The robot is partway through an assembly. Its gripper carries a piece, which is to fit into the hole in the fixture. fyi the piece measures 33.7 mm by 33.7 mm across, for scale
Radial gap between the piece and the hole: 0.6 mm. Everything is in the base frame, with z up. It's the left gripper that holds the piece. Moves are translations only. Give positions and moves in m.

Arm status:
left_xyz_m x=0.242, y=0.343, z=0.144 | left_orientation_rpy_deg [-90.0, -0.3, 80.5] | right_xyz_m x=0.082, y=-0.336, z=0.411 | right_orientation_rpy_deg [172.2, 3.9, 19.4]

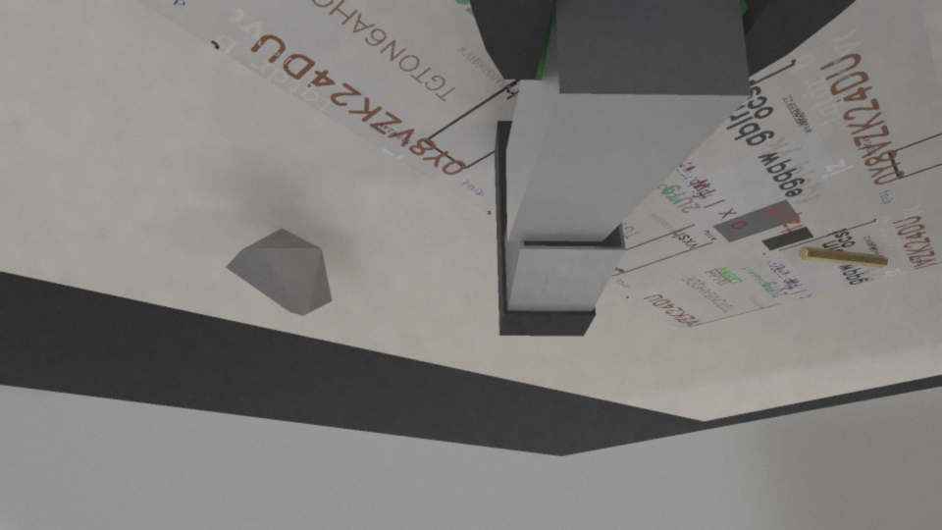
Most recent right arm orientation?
[172.2, 3.9, 19.4]

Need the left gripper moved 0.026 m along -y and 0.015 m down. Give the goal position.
x=0.242, y=0.317, z=0.129
